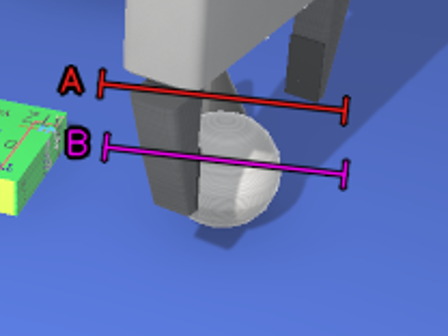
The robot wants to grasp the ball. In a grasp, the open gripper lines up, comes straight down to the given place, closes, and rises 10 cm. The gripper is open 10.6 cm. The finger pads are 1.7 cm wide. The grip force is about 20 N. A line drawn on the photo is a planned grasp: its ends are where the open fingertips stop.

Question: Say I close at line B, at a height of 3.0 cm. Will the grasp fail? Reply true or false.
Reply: false
